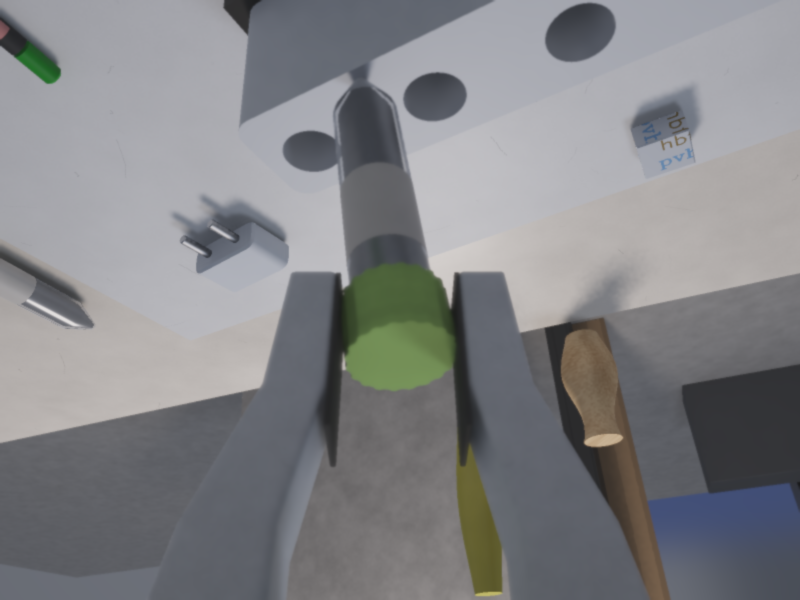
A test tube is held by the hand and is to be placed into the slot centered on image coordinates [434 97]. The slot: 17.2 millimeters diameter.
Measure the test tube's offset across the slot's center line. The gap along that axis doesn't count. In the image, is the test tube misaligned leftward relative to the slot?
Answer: Yes

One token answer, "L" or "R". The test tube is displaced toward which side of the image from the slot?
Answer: L

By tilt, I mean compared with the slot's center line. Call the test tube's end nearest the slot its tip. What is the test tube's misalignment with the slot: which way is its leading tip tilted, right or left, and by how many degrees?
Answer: Left, 5 degrees

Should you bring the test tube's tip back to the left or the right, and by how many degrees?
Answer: The right, 5°

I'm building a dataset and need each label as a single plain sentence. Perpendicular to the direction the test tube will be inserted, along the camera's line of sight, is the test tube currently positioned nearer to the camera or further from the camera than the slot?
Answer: It is positioned nearer to the camera.

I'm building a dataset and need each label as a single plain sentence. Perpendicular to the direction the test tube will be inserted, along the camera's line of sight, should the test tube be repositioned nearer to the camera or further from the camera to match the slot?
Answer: It should be repositioned further from the camera.

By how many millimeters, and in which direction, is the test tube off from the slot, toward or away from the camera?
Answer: 7 mm toward the camera

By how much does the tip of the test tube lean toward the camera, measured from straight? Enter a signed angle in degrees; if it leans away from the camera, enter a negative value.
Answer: -10°

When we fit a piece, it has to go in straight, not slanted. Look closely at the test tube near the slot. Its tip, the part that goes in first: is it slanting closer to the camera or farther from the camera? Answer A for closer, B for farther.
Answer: B

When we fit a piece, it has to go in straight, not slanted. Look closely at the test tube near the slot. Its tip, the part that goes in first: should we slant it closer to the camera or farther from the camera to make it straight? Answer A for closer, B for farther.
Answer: A
